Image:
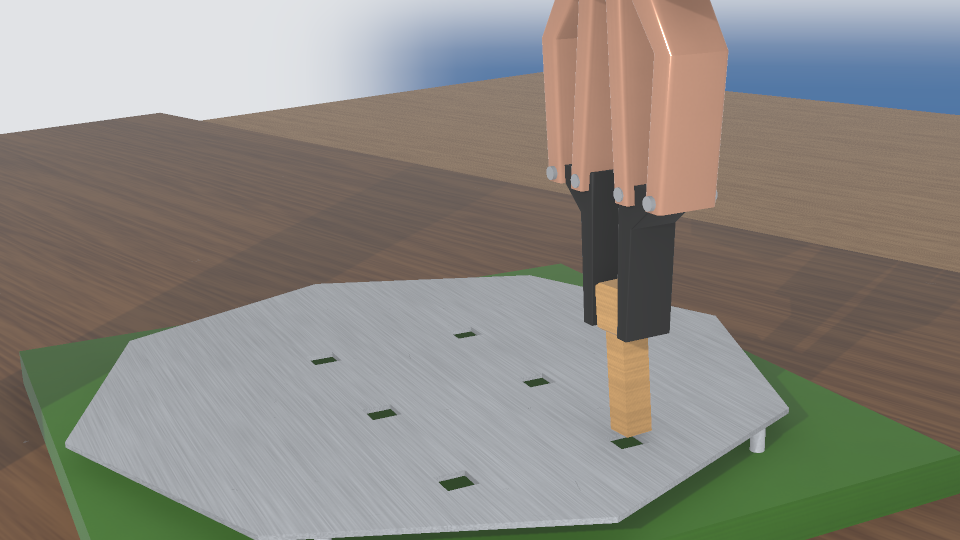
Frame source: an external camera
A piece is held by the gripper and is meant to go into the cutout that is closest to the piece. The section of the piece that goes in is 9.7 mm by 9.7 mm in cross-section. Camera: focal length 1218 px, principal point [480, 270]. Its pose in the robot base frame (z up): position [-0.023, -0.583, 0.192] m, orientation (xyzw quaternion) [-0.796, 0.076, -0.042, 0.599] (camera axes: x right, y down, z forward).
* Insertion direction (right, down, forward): [0.02, 0.96, 0.28]
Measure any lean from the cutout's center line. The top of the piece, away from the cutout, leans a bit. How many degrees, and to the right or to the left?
3° to the left
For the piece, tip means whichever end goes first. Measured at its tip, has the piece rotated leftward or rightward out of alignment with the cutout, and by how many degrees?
Rightward, 3°
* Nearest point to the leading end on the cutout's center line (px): [627, 434]
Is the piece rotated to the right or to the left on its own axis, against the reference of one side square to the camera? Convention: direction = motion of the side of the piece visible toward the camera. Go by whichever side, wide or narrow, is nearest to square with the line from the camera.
Right
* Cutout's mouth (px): [626, 439]
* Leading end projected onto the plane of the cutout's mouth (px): [631, 434]
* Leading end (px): [631, 429]
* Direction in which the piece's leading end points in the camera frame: [0.07, 0.96, 0.25]
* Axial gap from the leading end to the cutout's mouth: 2 mm
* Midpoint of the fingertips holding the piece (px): [626, 327]
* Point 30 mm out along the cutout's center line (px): [627, 354]
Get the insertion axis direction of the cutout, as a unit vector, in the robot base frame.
[0.00, 0.00, -1.00]
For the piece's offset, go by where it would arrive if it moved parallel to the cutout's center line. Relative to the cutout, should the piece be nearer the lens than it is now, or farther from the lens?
Nearer
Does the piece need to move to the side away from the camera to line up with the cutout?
No
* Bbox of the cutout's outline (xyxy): [604, 430, 650, 449]
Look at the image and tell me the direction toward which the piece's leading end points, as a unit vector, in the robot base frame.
[0.05, -0.03, -1.00]
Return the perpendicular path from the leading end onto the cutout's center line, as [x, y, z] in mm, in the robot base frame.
[-2.6, -3.8, 0.0]
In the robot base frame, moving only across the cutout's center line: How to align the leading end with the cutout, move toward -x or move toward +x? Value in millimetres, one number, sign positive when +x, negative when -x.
-3
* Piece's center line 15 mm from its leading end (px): [629, 387]
